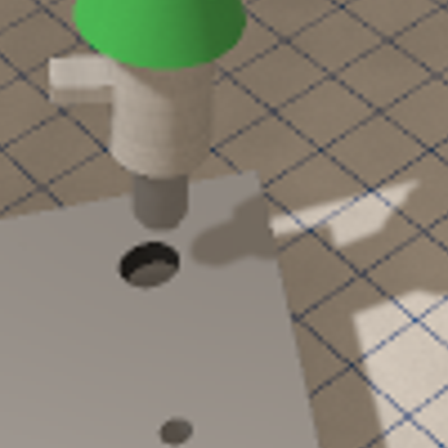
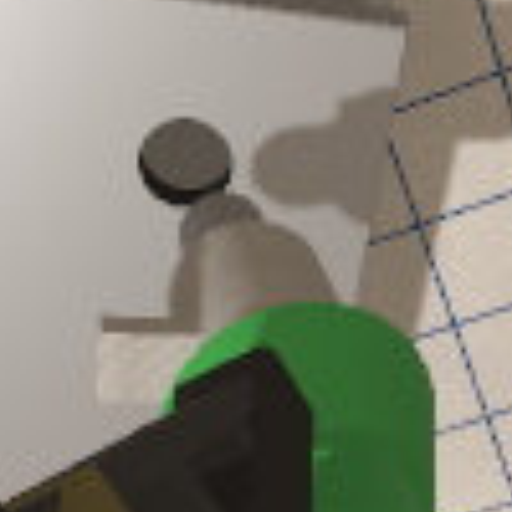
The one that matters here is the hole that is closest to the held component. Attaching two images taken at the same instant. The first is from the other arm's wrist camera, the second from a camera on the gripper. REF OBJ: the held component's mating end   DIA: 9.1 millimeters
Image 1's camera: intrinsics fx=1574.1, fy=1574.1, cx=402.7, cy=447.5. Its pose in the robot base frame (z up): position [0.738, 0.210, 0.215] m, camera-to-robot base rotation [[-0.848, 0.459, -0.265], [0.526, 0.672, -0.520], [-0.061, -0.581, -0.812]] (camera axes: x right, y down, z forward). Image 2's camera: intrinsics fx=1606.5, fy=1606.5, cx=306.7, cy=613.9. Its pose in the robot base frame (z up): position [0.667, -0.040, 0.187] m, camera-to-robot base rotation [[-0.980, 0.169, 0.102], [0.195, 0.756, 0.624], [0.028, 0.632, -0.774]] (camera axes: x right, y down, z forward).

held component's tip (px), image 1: (160, 217)
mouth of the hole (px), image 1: (149, 264)
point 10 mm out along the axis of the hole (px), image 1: (137, 223)
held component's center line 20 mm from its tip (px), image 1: (160, 120)
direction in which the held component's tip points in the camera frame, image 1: [-0.12, 0.62, 0.78]
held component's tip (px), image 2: (218, 223)
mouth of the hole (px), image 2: (185, 164)
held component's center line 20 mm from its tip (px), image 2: (255, 317)
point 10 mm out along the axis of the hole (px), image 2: (183, 204)
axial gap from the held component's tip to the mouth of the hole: 11.4 mm
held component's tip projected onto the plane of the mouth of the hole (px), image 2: (219, 177)
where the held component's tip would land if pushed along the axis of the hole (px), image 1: (172, 264)
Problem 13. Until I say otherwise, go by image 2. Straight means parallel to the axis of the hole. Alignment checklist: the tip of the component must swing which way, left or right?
right
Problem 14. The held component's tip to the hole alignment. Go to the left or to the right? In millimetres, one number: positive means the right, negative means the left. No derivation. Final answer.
-3.7
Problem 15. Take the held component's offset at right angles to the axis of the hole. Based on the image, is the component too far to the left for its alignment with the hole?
No
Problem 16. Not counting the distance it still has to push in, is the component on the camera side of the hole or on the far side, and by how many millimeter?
On the far side, 1.2 mm.
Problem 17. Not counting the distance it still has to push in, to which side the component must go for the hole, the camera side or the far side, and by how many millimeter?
To the camera side, 1.2 mm.
